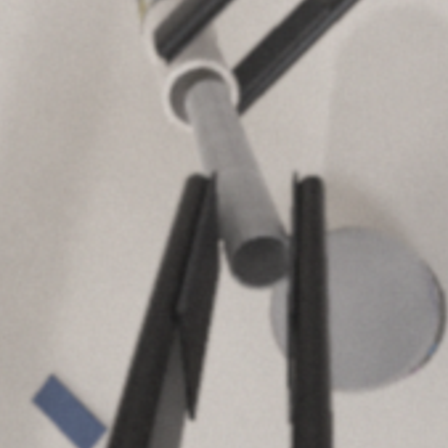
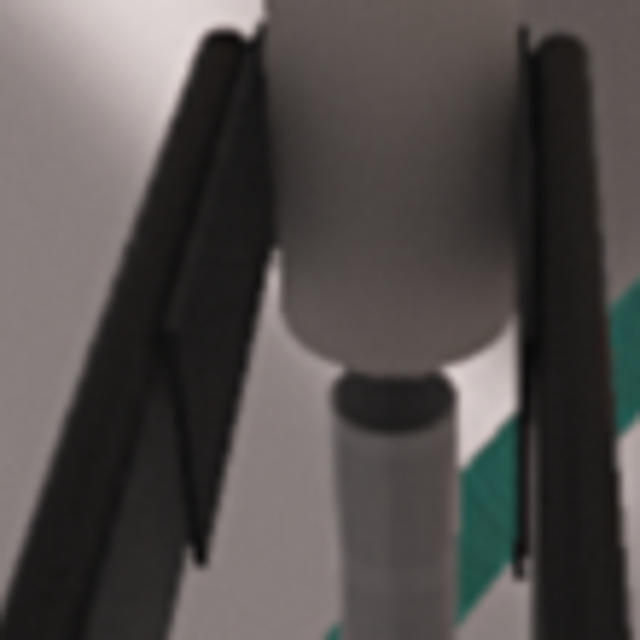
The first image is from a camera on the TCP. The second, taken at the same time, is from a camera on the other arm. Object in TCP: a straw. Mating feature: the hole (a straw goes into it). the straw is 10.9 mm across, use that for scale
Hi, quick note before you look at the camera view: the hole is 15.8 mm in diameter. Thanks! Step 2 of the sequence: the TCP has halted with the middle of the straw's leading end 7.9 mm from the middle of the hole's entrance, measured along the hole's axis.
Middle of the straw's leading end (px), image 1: (208, 102)
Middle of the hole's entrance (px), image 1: (200, 97)
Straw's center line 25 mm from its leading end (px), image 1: (222, 143)
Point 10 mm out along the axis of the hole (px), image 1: (205, 111)
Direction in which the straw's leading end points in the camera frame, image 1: [-0.24, -0.29, 0.93]
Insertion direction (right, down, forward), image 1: [-0.25, -0.29, 0.92]
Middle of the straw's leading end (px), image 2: (393, 396)
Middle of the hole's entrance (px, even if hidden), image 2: (397, 307)
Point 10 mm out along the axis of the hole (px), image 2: (400, 402)
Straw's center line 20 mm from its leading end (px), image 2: (396, 565)
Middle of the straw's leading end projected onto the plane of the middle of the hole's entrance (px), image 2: (391, 320)
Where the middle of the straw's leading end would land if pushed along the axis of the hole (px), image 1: (204, 90)
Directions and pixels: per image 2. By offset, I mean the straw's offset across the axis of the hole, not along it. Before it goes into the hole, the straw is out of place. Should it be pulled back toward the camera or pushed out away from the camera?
Pushed out
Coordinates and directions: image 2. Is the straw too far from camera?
No
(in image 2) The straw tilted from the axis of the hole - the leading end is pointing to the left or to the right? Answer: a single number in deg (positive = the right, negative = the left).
1
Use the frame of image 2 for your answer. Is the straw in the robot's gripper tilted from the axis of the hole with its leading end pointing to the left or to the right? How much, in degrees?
1 deg right
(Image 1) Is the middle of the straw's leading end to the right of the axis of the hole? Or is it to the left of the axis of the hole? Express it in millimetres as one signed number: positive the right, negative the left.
1.5
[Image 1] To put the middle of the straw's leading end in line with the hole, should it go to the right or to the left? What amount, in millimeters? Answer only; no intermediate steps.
1.5 mm left
